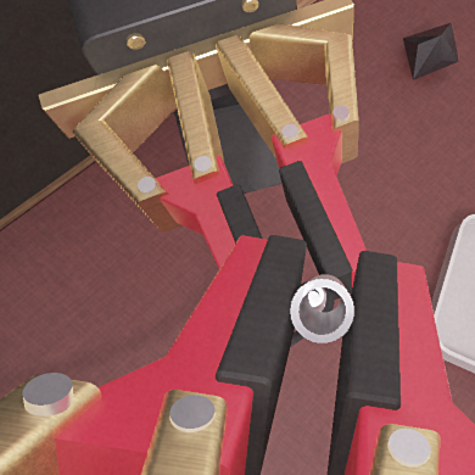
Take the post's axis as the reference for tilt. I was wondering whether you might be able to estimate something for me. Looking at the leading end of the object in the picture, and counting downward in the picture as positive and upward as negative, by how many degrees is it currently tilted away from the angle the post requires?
-11°
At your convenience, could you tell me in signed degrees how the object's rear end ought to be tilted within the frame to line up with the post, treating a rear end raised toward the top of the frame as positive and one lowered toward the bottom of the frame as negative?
+11°
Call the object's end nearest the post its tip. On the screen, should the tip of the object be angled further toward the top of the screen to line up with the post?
No
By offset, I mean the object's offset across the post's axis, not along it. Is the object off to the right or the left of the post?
It's off to the right.
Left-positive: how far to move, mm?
2.7 mm
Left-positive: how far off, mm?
-2.7 mm
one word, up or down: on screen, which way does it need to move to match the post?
up
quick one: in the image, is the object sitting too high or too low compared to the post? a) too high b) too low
b
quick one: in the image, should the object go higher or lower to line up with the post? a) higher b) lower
a
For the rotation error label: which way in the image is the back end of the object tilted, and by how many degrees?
Left, 2°
